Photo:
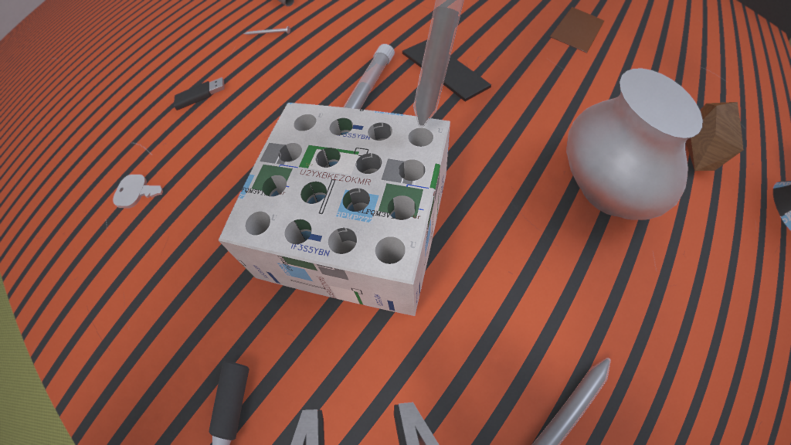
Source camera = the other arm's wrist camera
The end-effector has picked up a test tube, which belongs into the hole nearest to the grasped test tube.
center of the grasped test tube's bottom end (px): (420, 125)
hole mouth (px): (420, 137)
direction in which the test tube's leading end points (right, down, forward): [-0.15, 0.68, 0.72]
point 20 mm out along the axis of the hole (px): (420, 106)
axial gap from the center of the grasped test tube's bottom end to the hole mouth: 9.0 mm
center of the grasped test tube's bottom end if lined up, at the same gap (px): (420, 123)
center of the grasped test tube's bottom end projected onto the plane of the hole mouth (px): (421, 138)
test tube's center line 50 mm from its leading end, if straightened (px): (419, 32)

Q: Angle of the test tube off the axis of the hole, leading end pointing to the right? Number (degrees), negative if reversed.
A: -12

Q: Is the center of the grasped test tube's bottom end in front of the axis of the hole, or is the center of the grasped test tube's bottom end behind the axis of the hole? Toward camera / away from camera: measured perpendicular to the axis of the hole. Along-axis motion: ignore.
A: in front

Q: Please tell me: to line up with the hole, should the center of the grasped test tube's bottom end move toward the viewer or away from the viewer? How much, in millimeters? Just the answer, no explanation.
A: away, 1.1 mm

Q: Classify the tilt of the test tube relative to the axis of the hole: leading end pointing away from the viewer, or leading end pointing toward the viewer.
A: toward

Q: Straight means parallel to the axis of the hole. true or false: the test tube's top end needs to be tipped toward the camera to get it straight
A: true
